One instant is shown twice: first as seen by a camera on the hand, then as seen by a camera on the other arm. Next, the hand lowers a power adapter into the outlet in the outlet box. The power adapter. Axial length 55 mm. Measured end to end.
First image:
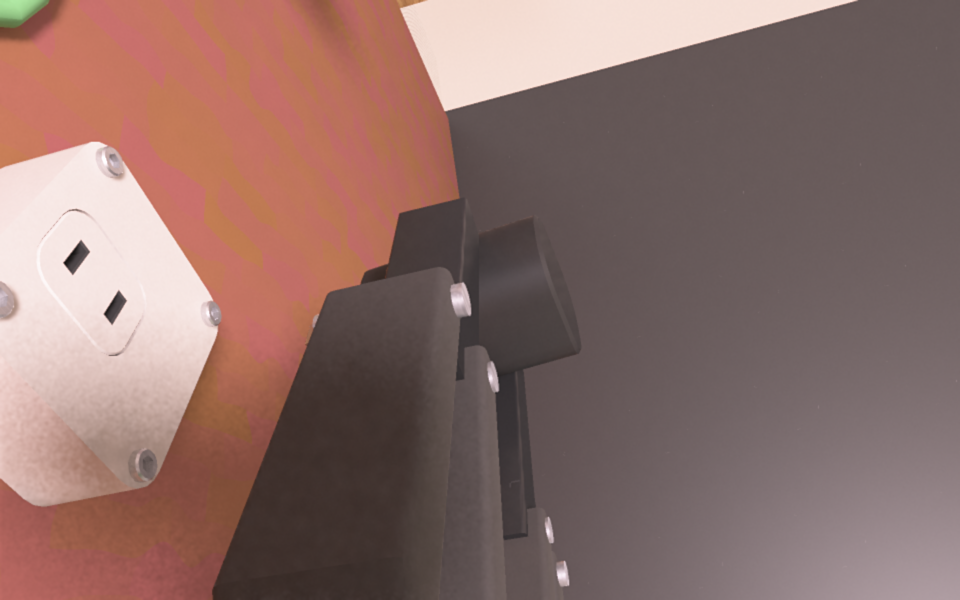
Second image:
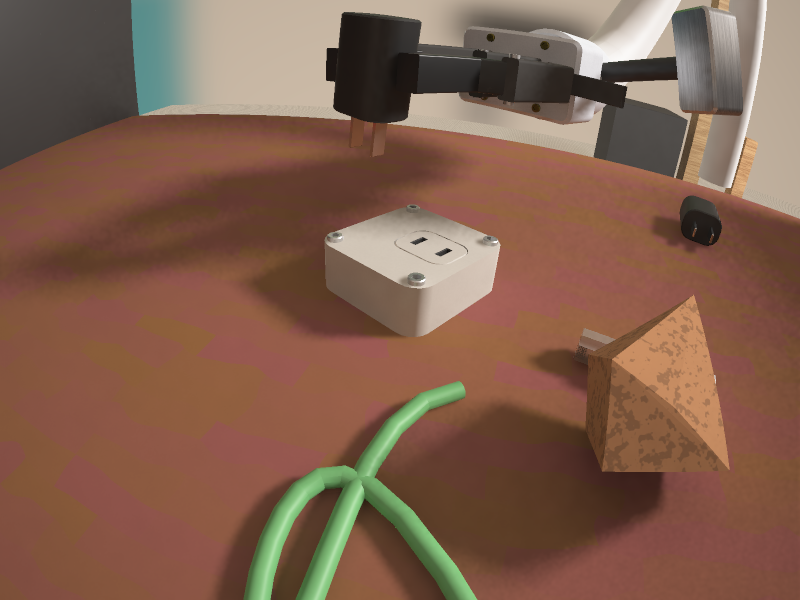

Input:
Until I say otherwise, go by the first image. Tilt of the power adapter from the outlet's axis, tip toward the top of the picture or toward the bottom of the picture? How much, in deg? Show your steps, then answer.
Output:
Tip at (322, 356)
50 mm back along its center line: (536, 291)
If it were straight, that would be at (542, 309)
The difference has a component of 19.6 px toward the top of the picture
At about 4.78 px/mm, that's 19.6 / 4.78 = 4.1 mm
Its rear end leans asin(4.1 / 50) = 5° that way, so its tip points toward the bottom of the picture
Answer: 5 degrees down
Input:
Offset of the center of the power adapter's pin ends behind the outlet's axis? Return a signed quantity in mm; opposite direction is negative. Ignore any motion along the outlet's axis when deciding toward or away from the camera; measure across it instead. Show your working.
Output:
The first image: tip at (322, 356), outlet at (96, 282)
The second image: tip at (365, 151), outlet at (431, 246)
Let g be the gap along the axis, d the offset away from the first image's camera, and s the offset downward in the first image
s ≈ 25.5 mm
In the first image it looks 37.8 mm out along the axis: 0.81 g + 0.59 d - 0.06 s = 37.8
In the second image it looks -29.9 mm across the axis (right is positive): -0.95 d - 0.32 s = -29.9
Solving: g = 31.9 mm, d = 22.9 mm
Answer: 22.9
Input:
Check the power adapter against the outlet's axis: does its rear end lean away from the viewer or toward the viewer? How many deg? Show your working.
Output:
If it were straight, the power adapter would be seen about 68° from end-on
It's seen about 64° from end-on
Its rear end leans 68 - 64 = 4° toward the viewer, so its tip points away from the viewer
Answer: 4 degrees toward
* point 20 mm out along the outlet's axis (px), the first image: (188, 259)
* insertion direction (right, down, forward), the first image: [-0.96, 0.21, 0.16]
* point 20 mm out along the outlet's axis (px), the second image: (435, 199)
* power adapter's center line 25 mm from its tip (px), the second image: (372, 91)
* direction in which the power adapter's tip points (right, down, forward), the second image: [-0.13, 0.78, 0.61]
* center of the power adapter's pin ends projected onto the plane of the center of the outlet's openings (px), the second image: (363, 222)
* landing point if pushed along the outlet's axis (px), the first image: (192, 385)
